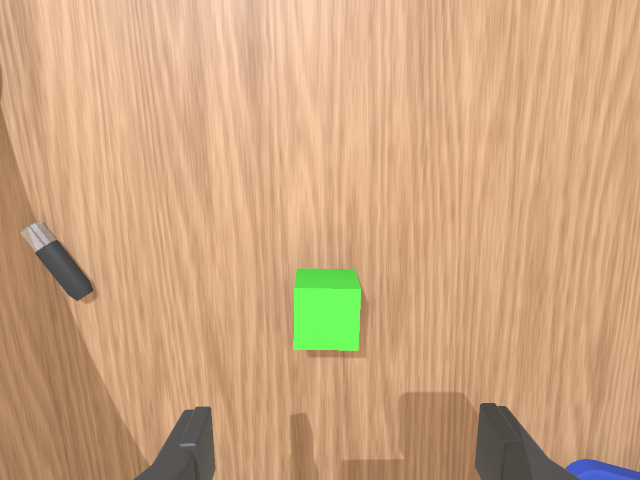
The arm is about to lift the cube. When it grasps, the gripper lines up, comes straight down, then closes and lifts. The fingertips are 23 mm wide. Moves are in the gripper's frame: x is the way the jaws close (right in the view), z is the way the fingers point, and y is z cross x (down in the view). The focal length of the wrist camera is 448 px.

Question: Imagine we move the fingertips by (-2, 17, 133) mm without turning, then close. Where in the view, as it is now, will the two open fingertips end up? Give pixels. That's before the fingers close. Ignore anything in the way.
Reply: (257, 326) and (399, 324)

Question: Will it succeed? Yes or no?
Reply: Yes

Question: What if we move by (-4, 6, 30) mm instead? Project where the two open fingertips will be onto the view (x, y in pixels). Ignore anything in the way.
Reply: (221, 404) and (441, 401)

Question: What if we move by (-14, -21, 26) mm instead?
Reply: (190, 348) and (423, 345)

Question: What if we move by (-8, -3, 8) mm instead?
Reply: (196, 417) and (448, 414)

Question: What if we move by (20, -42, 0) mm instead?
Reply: (265, 327) and (545, 325)
